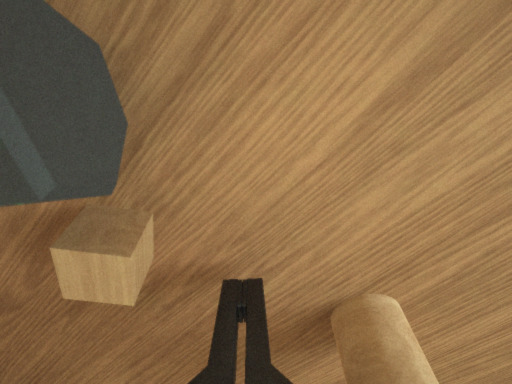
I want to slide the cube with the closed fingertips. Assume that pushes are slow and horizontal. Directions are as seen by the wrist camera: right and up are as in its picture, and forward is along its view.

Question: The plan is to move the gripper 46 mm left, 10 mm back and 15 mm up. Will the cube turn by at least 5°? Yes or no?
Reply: No

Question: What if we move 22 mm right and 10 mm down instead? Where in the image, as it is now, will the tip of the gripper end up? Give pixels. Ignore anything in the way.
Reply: (290, 308)

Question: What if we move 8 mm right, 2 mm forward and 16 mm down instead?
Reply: (260, 320)

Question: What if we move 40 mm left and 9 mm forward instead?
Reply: (163, 281)
